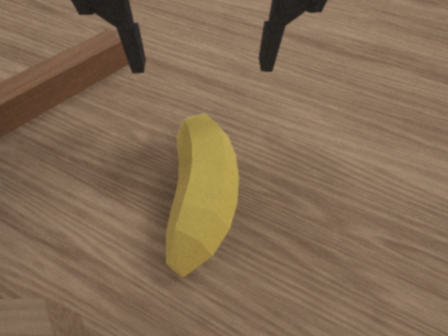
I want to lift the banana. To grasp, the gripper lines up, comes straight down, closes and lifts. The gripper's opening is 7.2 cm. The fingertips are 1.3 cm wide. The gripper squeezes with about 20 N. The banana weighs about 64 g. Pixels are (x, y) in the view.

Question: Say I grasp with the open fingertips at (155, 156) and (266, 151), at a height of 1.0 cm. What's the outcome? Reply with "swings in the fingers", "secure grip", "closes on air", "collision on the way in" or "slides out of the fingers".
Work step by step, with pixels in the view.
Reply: Way in: clear.
The fingers overlap it by 2.0 cm from their tips.
Width at the pads: 3.5 cm
Once gripped, the pads press on it head-on.
Weight: about 64 g
Center of mass: (202, 178), 2.3 cm horizontally from the middle of where it's gripped
The pads can hold that.
Answer: secure grip
